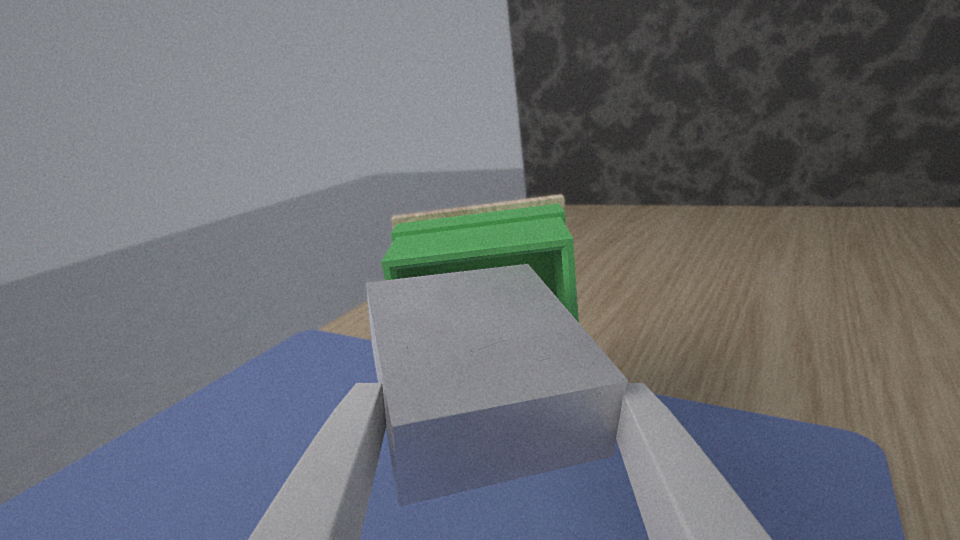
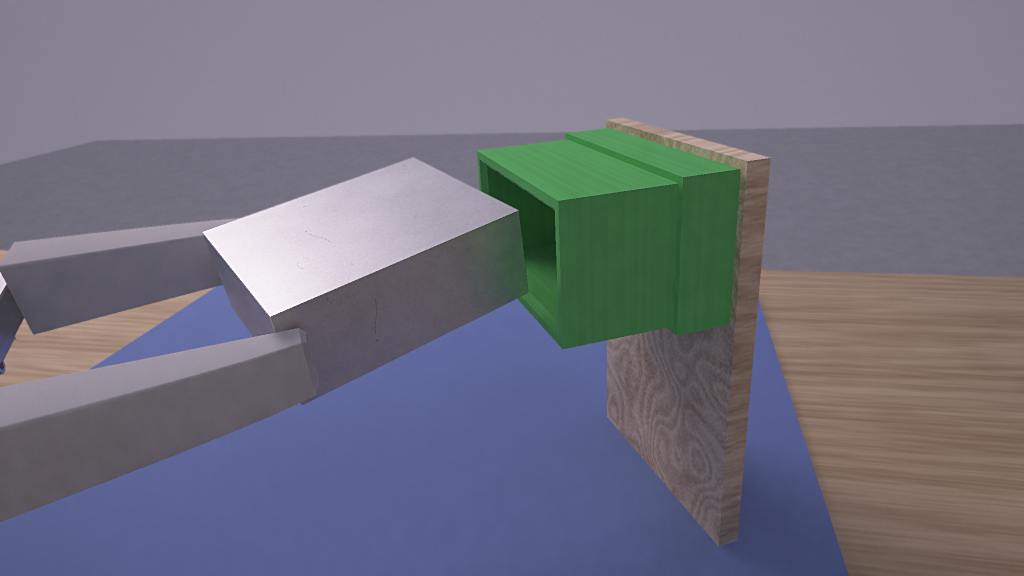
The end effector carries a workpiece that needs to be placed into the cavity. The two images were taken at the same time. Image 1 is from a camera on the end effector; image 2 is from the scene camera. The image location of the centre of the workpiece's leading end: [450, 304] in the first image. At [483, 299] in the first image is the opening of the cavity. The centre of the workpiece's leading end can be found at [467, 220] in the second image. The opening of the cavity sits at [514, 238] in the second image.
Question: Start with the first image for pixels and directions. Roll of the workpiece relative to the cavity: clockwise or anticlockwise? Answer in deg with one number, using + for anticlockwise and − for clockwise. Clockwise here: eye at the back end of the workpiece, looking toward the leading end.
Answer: -7
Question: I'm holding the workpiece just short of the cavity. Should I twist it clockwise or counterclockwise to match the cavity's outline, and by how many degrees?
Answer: Counterclockwise, 7 degrees.
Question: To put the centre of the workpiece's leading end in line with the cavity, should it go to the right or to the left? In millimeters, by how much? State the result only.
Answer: 12.0 mm right
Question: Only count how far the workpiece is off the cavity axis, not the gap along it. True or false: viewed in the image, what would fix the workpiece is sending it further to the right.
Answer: True
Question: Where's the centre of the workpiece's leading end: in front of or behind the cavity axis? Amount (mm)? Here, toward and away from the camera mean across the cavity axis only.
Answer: 1.6 mm in front
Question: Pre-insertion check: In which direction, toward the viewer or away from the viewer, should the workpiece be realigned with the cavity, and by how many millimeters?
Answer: Away from the viewer, 1.6 mm
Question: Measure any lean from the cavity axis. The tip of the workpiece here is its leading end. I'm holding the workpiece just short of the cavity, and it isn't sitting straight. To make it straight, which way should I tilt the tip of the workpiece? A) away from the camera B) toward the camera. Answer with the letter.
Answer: A
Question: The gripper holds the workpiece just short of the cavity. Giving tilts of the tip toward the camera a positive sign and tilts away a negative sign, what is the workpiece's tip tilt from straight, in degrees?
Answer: +5°
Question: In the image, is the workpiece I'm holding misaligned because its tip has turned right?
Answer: No
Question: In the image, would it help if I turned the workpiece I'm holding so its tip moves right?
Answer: Yes
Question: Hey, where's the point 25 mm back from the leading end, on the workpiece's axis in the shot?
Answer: [468, 342]
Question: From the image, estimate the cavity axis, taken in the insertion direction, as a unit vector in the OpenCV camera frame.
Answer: [0.01, -0.34, 0.94]
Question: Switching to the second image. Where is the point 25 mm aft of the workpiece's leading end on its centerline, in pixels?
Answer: [395, 250]
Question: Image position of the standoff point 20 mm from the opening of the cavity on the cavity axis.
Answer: [449, 248]
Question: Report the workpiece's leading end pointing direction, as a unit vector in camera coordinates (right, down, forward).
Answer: [0.81, -0.39, 0.44]
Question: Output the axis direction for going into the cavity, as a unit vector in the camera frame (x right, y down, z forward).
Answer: [0.95, -0.17, 0.27]
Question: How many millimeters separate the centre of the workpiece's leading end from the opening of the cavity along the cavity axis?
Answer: 11.2 mm
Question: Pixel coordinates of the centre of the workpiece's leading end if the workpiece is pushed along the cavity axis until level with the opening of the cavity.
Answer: [502, 215]
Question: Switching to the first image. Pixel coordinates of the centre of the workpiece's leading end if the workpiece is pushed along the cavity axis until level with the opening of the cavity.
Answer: [452, 292]
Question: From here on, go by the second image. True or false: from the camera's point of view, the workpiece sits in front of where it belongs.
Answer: False
